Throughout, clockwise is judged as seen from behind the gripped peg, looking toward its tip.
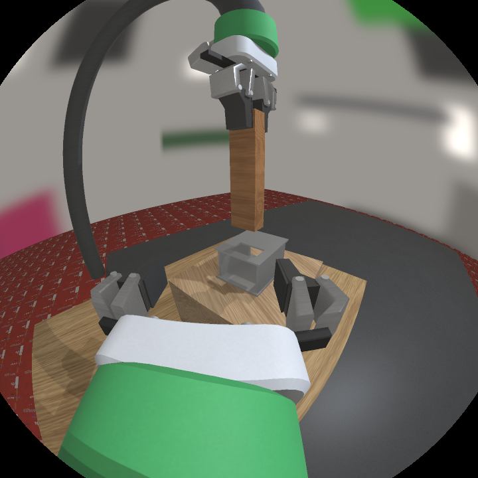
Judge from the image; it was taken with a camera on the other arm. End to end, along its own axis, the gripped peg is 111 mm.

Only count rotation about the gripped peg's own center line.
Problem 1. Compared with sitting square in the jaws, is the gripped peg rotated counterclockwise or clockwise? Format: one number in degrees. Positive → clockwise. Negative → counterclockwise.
0
